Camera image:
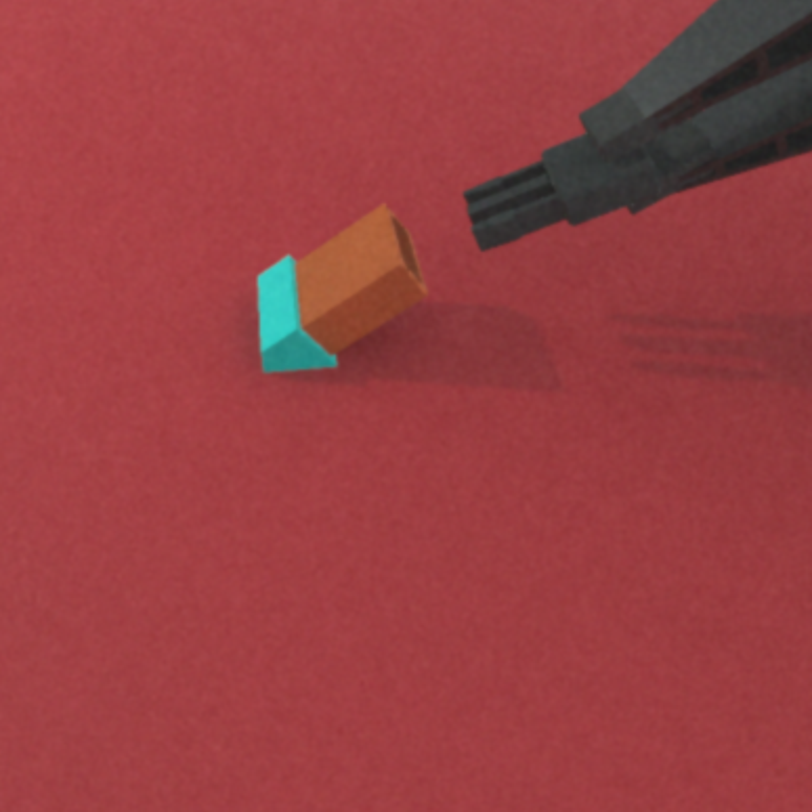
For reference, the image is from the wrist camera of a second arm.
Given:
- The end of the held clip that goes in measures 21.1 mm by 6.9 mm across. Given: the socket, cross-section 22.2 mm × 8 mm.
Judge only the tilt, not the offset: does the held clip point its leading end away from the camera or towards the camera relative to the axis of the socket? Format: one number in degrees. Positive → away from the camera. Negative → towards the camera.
-3
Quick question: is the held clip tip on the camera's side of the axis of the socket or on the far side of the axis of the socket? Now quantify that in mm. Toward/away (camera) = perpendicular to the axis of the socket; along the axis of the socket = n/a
Unclear from this view: somewhere between 0.0 mm and 11.0 mm to the far side. A closer look or another angle would help.
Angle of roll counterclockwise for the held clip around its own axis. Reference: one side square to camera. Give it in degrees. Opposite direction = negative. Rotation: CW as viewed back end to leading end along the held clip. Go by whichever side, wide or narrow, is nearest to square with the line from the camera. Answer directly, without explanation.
32
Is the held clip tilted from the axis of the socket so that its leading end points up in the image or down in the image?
up
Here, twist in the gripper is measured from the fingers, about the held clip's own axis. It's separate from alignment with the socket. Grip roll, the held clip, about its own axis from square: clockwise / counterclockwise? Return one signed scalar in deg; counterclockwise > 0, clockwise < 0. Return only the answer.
-17
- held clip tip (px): (471,221)
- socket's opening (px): (405,247)
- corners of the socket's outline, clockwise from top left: (390,212), (407,232), (422,284), (403,264)
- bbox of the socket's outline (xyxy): [390, 212, 422, 284]
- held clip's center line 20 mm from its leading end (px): (549,190)
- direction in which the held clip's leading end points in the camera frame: [-0.90, 0.36, 0.25]
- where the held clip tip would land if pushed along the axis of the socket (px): (416,257)
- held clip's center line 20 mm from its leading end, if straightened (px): (542,175)
